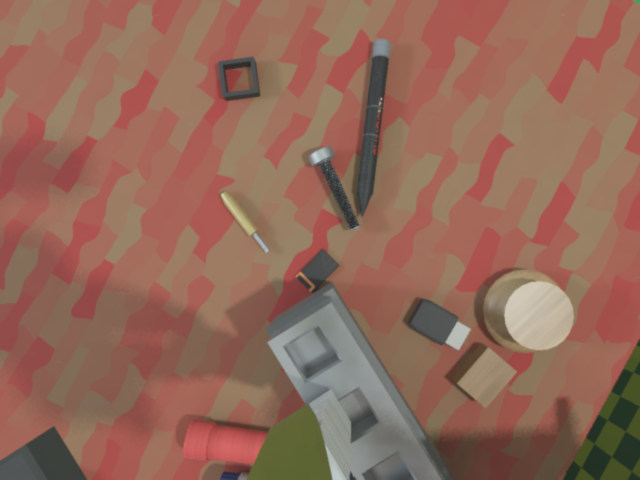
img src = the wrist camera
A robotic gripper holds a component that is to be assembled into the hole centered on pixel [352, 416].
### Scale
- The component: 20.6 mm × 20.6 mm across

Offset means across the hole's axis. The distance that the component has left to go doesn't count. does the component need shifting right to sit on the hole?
yes
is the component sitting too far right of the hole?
no
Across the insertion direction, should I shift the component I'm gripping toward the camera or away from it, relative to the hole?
I should shift it away from the camera.
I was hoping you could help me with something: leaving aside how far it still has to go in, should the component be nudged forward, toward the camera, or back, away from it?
back
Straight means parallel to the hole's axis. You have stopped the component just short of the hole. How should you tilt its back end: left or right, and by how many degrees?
Right, 3°
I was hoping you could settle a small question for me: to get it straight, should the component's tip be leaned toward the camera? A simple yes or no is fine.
Yes
